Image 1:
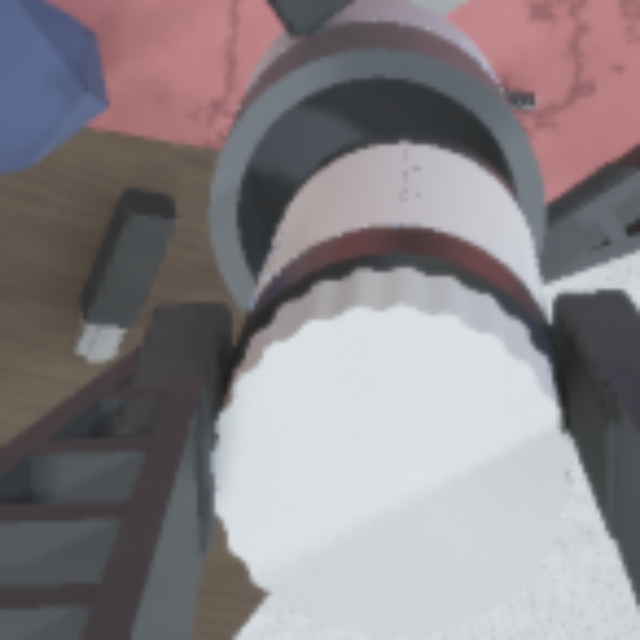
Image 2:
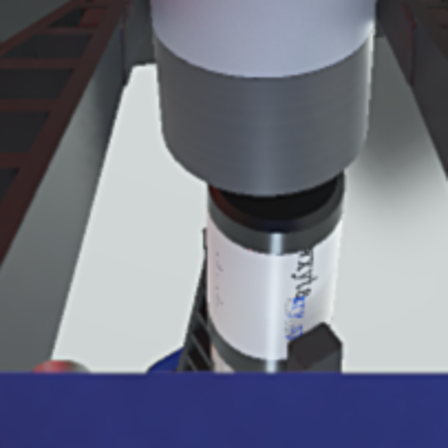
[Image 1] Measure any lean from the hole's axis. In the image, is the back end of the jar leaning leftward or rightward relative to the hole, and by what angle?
Leftward, 2.9°

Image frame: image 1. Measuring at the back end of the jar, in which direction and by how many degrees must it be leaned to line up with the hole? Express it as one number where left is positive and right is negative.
-2.9°

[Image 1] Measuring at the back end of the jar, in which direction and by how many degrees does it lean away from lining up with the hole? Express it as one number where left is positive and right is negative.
+2.9°

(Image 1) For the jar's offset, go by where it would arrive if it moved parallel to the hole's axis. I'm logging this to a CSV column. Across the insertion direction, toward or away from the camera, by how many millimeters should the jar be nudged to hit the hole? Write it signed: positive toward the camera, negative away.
2

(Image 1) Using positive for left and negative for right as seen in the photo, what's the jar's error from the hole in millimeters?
-3 mm
